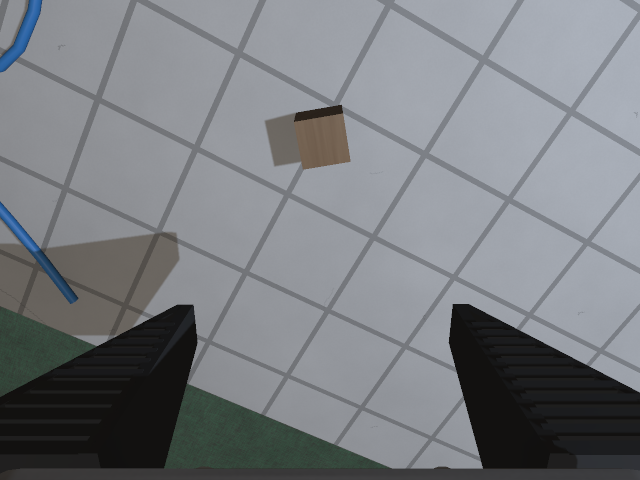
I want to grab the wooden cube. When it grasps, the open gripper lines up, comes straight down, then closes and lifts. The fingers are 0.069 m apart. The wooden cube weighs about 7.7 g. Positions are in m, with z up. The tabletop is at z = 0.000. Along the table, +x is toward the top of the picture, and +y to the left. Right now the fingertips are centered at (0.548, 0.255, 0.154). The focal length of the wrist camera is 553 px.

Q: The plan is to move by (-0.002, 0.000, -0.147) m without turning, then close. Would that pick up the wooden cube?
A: No

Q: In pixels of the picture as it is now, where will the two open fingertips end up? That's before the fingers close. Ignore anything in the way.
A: (254, 174) and (388, 174)

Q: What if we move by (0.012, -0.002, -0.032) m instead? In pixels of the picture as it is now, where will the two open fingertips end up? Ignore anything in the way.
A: (220, 237) and (438, 237)

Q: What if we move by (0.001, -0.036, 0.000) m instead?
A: (327, 319) and (583, 319)

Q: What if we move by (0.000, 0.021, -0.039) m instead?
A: (158, 260) and (363, 260)

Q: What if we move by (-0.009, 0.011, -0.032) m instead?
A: (185, 296) and (394, 295)
